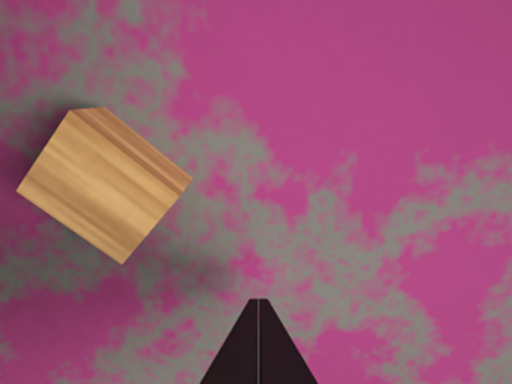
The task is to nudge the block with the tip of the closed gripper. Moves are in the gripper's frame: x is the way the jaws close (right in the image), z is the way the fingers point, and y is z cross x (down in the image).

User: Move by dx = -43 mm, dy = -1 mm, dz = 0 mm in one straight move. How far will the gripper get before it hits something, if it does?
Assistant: All the way

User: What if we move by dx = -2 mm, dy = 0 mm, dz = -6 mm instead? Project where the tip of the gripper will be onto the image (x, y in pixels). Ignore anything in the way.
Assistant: (251, 314)

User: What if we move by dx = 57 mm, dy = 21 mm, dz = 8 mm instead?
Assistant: (397, 332)
